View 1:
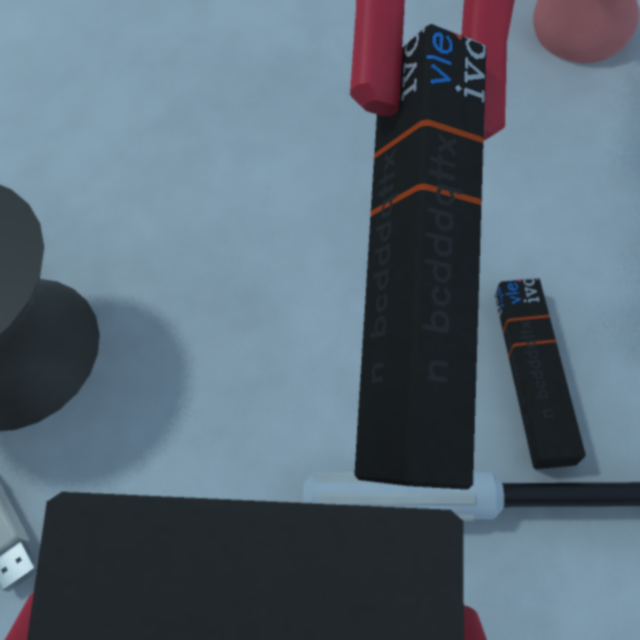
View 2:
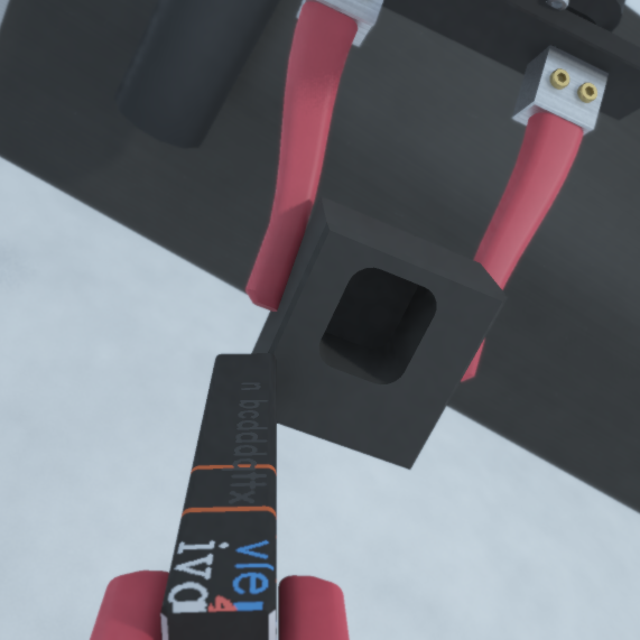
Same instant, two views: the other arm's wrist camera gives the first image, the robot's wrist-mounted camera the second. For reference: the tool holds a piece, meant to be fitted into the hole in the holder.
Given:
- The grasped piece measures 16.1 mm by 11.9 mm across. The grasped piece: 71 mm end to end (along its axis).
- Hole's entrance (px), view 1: (278, 502)
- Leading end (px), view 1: (411, 484)
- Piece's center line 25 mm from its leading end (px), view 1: (418, 321)
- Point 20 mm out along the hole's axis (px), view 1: (288, 338)
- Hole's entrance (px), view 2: (377, 328)
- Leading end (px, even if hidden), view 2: (246, 389)
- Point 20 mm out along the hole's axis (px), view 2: (391, 374)
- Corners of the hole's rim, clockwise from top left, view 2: (358, 260), (445, 295), (394, 390), (311, 359)
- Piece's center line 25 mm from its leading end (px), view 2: (240, 451)
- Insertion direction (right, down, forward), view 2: [-0.05, -0.37, 0.93]
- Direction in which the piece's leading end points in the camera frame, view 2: [-0.06, -0.30, 0.95]
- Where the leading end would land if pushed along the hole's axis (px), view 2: (247, 381)
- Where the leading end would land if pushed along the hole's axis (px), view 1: (410, 509)
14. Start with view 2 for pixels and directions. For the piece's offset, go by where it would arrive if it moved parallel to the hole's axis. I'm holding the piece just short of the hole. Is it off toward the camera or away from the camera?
It's off away from the camera.
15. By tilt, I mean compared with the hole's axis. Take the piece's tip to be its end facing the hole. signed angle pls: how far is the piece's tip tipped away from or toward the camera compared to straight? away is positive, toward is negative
+4°
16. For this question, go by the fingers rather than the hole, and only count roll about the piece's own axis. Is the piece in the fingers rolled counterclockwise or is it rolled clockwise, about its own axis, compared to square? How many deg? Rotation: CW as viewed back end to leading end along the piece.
4° counterclockwise
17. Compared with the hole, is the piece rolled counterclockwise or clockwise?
Counterclockwise
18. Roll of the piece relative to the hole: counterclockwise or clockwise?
Counterclockwise
